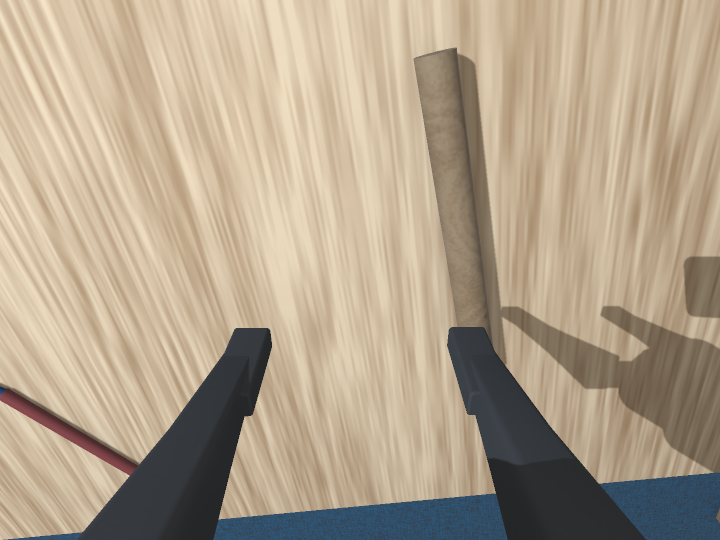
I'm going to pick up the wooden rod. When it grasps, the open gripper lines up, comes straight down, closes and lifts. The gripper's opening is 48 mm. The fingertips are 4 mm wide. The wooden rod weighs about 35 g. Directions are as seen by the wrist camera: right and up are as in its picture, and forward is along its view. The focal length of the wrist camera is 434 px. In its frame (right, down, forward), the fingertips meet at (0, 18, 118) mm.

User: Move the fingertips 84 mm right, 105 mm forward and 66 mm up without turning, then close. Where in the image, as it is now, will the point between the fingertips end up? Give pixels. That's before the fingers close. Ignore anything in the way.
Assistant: (523, 177)

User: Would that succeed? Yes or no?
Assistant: No
